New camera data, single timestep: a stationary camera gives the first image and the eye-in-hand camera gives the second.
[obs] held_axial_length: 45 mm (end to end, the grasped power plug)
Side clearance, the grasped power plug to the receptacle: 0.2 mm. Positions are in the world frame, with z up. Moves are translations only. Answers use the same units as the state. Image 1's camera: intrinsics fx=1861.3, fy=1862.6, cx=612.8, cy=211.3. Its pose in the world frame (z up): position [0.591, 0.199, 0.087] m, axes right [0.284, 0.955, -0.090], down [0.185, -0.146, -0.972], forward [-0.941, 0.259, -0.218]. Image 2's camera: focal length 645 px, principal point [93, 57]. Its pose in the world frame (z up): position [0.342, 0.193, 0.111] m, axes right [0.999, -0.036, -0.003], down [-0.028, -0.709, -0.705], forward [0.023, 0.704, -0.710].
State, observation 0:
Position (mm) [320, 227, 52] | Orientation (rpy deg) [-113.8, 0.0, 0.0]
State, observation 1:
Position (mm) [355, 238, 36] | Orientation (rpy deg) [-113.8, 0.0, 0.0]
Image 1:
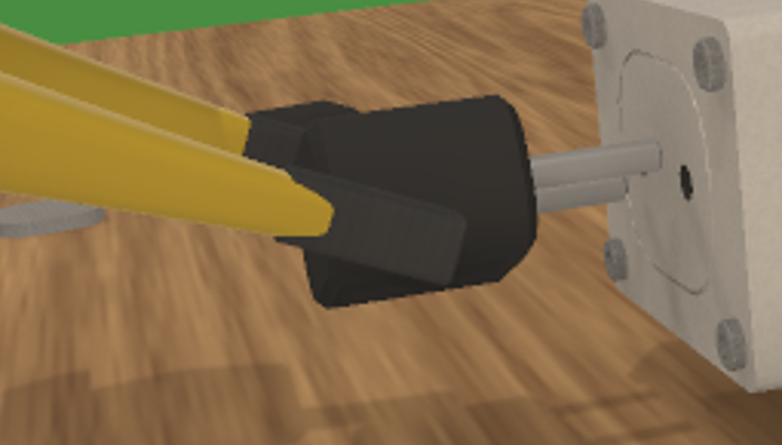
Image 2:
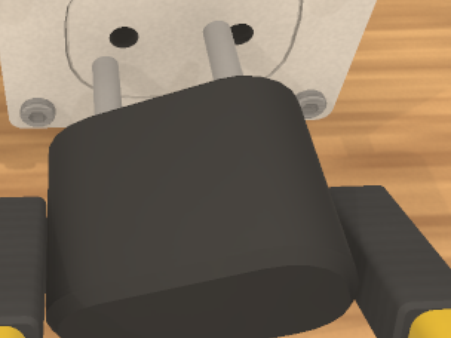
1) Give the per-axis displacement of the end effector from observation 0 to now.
[35, 11, -16]
